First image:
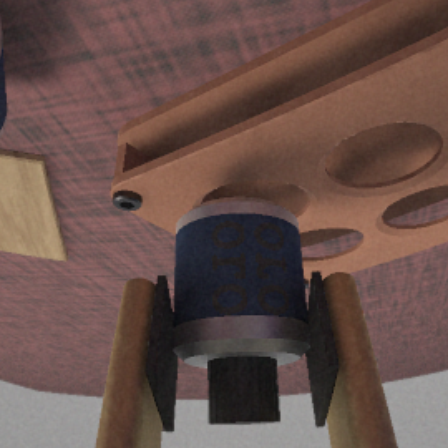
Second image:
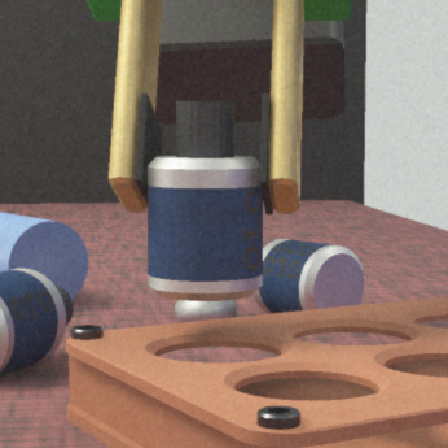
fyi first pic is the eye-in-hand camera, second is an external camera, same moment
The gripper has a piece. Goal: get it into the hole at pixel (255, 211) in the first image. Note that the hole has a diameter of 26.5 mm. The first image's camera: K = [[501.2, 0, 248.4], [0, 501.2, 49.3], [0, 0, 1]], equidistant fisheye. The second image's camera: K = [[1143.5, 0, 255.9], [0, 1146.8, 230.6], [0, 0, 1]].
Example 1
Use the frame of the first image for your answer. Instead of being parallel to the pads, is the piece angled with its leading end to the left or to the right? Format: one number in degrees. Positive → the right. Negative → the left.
0
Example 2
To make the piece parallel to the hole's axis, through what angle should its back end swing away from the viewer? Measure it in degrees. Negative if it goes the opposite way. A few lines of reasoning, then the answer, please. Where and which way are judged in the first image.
Leading end at (237, 220)
30 mm back along its center line: (242, 362)
If it were straight, that would be at (242, 362)
The difference has a component of 0.0 px away from the viewer
At about 0.82 px/mm, that's 0.0 / 0.82 = 0.0 mm
Its back end leans asin(0.0 / 30) = 0° that way
=> 0
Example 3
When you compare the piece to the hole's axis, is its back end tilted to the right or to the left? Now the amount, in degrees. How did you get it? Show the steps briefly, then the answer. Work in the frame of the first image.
Leading end at (237, 220)
30 mm back along its center line: (242, 362)
If it were straight, that would be at (242, 362)
The difference has a component of 0.0 px to the right
At about 5.51 px/mm, that's 0.0 / 5.51 = 0.0 mm
Its back end leans asin(0.0 / 30) = 0° that way
=> 0 deg
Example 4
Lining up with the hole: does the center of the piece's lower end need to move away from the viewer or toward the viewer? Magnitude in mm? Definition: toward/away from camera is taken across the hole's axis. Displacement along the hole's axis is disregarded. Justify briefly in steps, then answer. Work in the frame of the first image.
The first image: leading end at (237, 220), hole at (255, 211)
The second image: leading end at (205, 293), hole at (218, 346)
Let g be the gap along the axis, d the offset away from the first image's camera, and s the offset to the right in the first image
s ≈ -4.2 mm
In the first image it looks 1.7 mm out along the axis: 0.9 g + 0.44 d + 0.01 s = 1.7
In the second image it looks 11.7 mm out along the axis: 0.98 g - 0.2 d - 0.02 s = 11.7
Solving: g = 8.9 mm, d = -14.3 mm
=> away, 14.3 mm
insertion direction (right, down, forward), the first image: [-0.04, -0.71, 0.70]
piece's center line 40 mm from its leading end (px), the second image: (205, 110)
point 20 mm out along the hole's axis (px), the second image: (218, 251)
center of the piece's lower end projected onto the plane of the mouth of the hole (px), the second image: (205, 333)
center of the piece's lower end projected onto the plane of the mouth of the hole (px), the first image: (236, 183)
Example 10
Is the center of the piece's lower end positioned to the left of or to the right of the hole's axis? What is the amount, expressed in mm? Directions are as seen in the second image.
left, 2.8 mm
